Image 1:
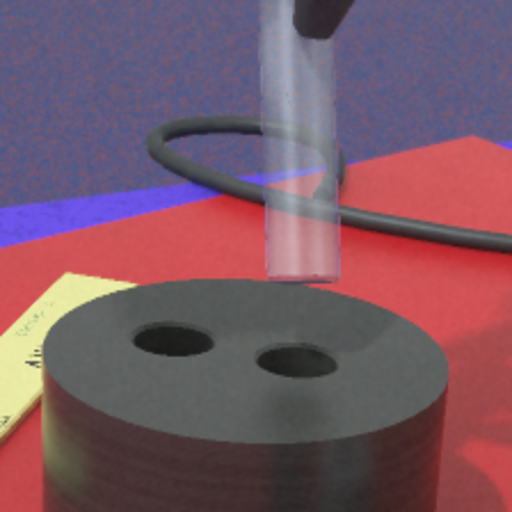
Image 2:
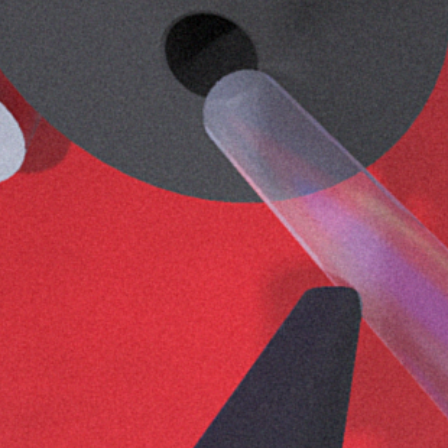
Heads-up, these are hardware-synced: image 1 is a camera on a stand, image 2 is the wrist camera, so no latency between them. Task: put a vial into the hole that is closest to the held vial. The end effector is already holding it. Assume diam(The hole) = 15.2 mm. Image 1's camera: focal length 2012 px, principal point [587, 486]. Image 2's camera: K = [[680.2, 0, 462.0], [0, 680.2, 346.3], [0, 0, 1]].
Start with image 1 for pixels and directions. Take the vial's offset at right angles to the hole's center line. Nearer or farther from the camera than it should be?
farther
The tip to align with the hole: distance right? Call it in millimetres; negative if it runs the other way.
-0.4
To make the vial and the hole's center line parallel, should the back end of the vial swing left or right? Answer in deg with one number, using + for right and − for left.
5
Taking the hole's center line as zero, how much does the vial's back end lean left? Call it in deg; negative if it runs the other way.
5
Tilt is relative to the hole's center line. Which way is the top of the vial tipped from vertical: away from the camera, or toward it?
away
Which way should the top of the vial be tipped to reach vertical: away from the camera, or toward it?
toward
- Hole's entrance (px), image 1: [297, 359]
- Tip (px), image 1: [304, 282]
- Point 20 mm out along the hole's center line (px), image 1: [303, 262]
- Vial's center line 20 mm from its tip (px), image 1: [300, 176]
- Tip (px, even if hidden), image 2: [242, 109]
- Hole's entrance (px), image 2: [212, 60]
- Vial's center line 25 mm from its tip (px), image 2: [317, 189]
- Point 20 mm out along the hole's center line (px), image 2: [205, 119]
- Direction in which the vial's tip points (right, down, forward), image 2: [-0.59, -0.64, 0.50]
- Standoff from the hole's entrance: 13.8 mm
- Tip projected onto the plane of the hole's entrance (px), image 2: [244, 70]
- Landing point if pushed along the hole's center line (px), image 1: [300, 348]
